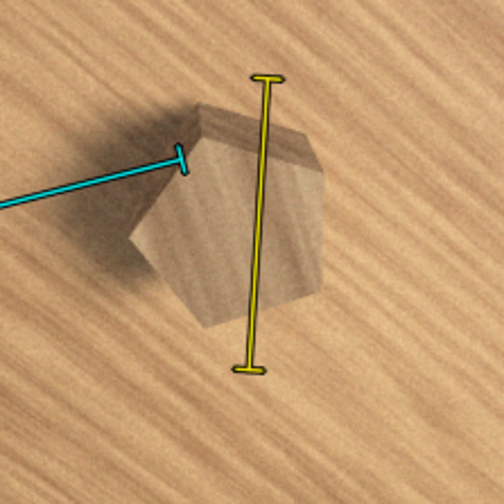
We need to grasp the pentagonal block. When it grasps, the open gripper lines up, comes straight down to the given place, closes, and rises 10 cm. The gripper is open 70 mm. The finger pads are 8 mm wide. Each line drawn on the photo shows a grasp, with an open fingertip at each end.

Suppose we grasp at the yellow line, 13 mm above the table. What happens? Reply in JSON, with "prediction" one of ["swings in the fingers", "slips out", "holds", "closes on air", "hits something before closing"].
{"prediction": "holds"}
